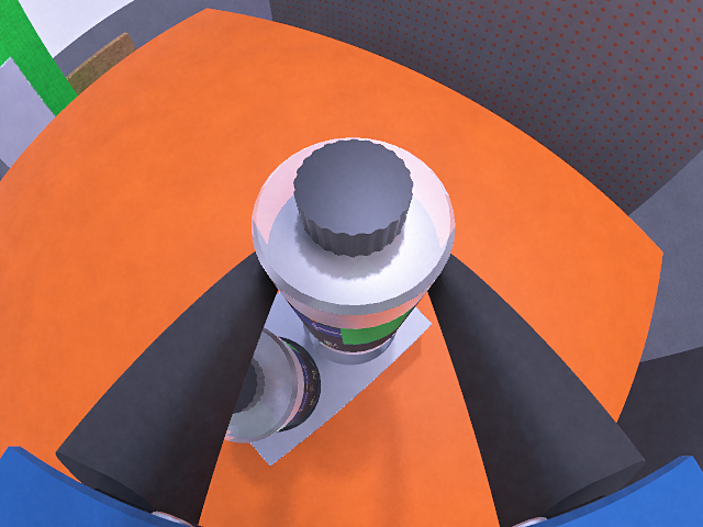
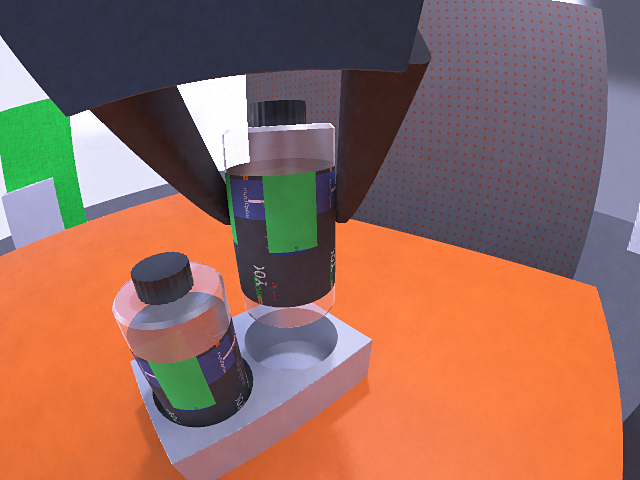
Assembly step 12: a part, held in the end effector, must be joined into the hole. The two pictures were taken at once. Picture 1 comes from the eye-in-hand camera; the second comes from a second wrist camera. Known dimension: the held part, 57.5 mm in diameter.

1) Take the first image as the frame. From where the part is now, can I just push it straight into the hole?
Yes. It's lined up and straight, so slide it straight in.

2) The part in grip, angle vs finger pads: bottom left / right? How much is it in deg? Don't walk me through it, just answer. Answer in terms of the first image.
right, 0.2°
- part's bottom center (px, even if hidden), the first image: (352, 305)
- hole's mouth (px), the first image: (350, 316)
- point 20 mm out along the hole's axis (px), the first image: (350, 309)
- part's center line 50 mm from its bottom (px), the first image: (353, 276)
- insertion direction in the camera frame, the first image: [0.00, 0.38, 0.93]
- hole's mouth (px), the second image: (290, 335)
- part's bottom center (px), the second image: (289, 300)
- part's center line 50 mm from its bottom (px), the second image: (283, 226)
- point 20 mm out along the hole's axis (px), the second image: (288, 313)
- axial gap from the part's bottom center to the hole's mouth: 31 mm
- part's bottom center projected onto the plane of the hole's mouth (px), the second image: (292, 335)
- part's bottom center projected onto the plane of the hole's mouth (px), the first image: (352, 317)
